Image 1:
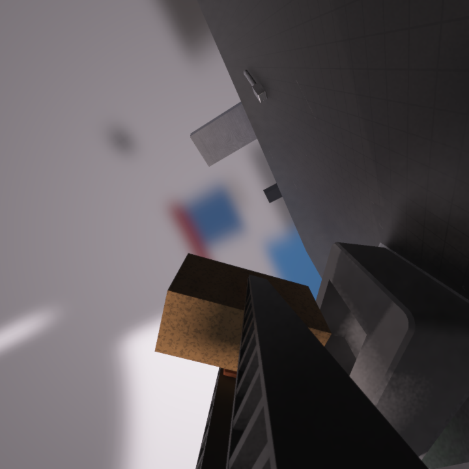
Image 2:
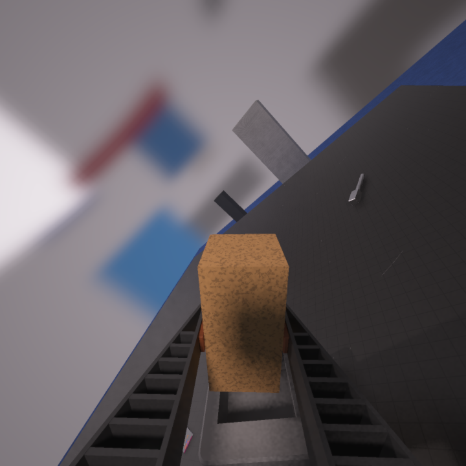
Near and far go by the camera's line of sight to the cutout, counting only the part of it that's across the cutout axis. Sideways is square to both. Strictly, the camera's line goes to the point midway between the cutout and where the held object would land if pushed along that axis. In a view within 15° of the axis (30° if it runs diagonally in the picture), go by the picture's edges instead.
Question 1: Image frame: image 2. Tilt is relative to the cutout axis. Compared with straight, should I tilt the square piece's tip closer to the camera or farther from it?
Closer to the camera.

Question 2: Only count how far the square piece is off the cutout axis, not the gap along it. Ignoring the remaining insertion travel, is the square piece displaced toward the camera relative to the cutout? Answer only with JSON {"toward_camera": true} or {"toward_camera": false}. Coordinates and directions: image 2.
{"toward_camera": false}

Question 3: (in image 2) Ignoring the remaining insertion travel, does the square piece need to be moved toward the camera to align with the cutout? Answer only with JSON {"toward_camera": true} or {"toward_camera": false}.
{"toward_camera": true}

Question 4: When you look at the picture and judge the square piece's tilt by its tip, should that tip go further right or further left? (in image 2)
The tip should go further right.

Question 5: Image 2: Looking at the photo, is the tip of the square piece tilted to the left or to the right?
To the left.

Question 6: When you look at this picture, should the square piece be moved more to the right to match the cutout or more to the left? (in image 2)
right

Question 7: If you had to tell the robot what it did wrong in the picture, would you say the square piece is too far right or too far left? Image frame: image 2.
I'd say it's too far left.

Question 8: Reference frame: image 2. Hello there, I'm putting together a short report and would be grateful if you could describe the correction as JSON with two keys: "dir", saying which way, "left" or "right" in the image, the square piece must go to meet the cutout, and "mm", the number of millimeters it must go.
{"dir": "right", "mm": 3.3}
